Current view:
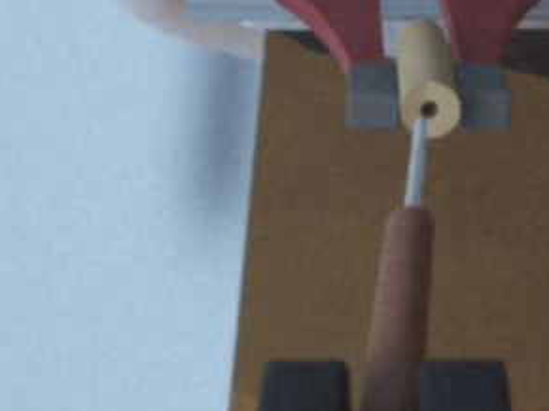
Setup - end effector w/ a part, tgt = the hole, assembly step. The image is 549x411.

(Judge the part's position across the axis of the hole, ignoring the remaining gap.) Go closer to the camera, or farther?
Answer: Farther.
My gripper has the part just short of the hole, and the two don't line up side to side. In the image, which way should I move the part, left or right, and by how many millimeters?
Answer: Right, 1.7 mm
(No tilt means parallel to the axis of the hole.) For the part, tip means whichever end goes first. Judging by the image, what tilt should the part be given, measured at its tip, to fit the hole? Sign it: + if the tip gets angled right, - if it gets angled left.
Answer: -5°
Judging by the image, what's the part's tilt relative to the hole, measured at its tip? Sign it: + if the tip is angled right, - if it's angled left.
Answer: 5°
